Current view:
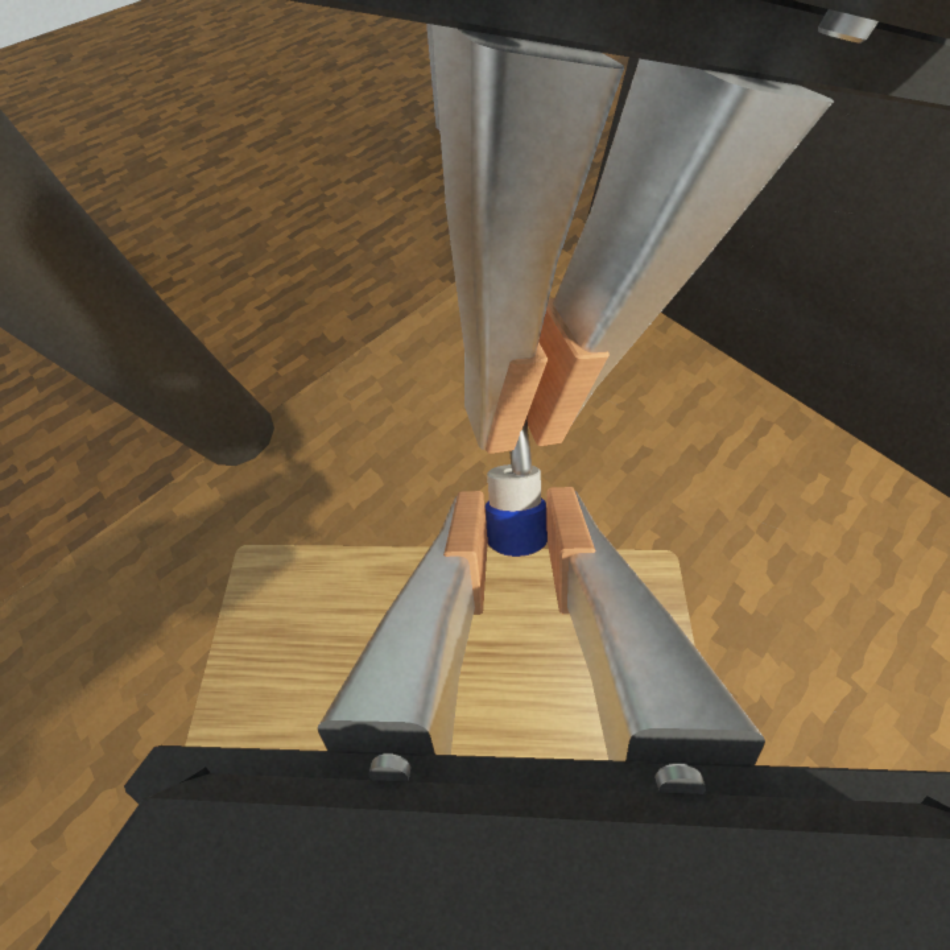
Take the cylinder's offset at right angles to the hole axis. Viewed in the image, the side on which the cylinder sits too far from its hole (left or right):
Right

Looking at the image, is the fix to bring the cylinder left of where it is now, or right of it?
The fix is to bring it left.

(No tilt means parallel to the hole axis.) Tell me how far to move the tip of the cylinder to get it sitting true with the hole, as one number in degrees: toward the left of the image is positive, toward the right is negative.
4°

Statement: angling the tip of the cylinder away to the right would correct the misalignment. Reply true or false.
false

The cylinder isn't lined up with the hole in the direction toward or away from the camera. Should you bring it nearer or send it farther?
Farther

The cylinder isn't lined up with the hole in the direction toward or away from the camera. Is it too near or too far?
Too near
